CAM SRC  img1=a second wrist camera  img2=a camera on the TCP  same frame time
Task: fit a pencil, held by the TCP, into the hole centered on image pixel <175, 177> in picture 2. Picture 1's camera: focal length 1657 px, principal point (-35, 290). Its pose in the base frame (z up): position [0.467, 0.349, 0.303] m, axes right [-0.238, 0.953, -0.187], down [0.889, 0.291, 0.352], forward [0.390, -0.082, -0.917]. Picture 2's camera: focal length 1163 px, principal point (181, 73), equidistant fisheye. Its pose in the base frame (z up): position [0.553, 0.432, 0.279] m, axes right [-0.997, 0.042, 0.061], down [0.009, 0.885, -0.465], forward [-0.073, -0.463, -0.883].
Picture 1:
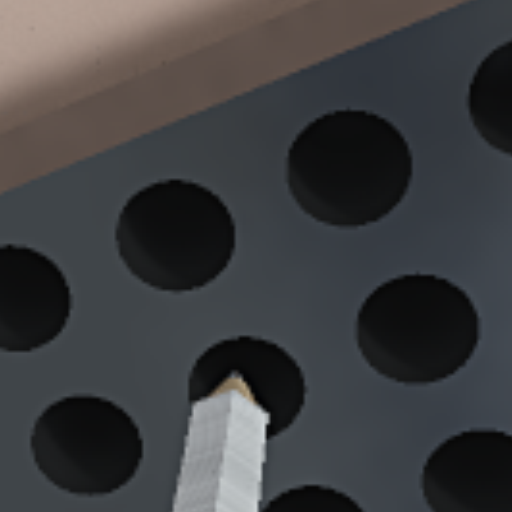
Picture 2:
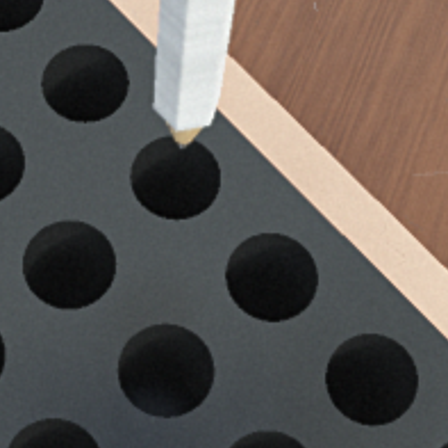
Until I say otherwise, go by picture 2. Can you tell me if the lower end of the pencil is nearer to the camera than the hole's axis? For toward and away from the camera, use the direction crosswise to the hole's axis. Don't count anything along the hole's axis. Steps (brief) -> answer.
Picture 2: leading end at (182, 145), hole at (175, 177)
Picture 1: leading end at (235, 376), hole at (175, 236)
Let g be the gap along the axis, d the offset away from picture 2's camera, and s the offset to the right in picture 2
s ≈ 0.3 mm
In picture 2 it looks 4.5 mm out along the axis: 0.39 g + 0.92 d = 4.5
In picture 1 it looks 14.0 mm out along the axis: 0.33 g - 0.24 d - 0.91 s = 14.0
Solving: g = 35.8 mm, d = -10.3 mm
Answer: Yes
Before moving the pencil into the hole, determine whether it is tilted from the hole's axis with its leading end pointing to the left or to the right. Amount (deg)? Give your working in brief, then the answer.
Leading end at (182, 145)
30 mm back along its center line: (193, 36)
If it were straight, that would be at (198, 40)
The difference has a component of 5.0 px to the left
At about 8.51 px/mm, that's 5.0 / 8.51 = 0.6 mm
Its back end leans asin(0.6 / 30) = 1° that way, so its leading end points to the right
Answer: 1 deg right
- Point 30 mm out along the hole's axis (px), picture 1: (157, 319)
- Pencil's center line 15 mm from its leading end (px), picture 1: (227, 434)
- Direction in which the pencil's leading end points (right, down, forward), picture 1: [0.21, -0.36, 0.91]
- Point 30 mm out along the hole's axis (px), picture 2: (186, 99)
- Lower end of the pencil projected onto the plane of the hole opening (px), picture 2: (169, 232)
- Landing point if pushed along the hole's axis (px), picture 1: (245, 268)
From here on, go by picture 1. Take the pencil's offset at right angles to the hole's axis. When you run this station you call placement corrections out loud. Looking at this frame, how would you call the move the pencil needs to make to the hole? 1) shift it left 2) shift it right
1
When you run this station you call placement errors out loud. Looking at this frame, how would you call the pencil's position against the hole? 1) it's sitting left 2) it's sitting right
2
